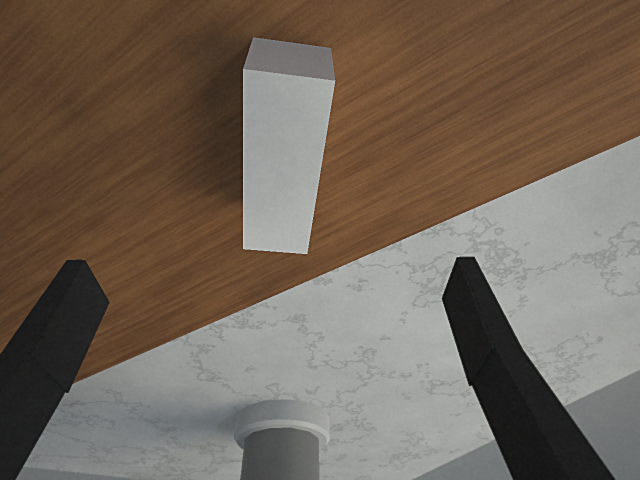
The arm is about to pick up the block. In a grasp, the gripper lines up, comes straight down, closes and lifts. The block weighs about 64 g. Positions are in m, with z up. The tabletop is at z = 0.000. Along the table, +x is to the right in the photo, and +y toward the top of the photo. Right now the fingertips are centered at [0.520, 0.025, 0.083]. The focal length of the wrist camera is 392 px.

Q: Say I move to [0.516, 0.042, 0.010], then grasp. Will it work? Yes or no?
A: Yes

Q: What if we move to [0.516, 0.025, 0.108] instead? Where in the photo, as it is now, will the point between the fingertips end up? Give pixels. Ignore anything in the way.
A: [253, 359]

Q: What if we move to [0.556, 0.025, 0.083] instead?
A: [401, 278]

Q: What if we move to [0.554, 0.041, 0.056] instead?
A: [385, 180]
